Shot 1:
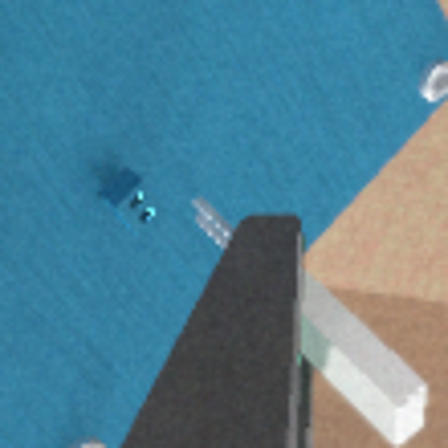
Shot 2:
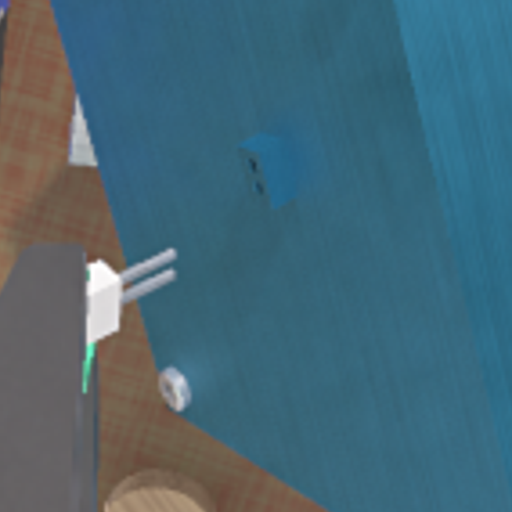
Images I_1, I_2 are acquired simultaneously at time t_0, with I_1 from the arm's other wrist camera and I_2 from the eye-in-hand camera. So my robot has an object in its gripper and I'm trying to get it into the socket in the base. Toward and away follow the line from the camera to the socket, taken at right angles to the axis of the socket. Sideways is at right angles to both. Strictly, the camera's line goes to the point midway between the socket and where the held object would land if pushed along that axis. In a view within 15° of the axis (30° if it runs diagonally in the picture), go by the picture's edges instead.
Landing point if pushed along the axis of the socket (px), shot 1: (140, 164)
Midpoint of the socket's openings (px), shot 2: (255, 177)

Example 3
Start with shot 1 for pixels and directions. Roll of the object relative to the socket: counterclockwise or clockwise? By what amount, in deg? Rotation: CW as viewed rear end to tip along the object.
Unclear from this view: probably between 35 degrees clockwise and 5 degrees clockwise. I'd look again from closer, or from another side.
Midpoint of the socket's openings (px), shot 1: (141, 209)

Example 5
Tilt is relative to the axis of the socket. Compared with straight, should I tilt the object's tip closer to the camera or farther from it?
Farther from the camera.

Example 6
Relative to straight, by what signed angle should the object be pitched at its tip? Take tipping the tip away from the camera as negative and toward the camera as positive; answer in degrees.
-6°
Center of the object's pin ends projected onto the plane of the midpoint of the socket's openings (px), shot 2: (253, 217)
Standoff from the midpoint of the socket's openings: 10 mm
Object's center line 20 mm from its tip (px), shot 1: (319, 326)
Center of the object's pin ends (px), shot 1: (197, 209)

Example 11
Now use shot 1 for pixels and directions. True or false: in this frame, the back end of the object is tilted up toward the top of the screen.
False

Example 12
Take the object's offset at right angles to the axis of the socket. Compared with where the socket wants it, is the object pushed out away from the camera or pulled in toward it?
Pulled in

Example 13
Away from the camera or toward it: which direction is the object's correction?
Away from the camera.
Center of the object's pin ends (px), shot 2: (172, 263)
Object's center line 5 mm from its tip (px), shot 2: (132, 283)
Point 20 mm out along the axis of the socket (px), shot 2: (90, 270)
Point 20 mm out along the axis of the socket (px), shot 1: (256, 301)

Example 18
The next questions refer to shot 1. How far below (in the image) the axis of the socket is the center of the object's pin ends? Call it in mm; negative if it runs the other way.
-3

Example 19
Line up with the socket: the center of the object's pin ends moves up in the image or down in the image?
Down

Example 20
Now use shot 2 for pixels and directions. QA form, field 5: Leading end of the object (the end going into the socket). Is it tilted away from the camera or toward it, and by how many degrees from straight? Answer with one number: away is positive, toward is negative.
6°

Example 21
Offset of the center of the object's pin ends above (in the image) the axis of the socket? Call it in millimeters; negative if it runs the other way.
-3

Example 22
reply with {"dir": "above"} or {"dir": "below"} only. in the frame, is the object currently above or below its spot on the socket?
{"dir": "below"}
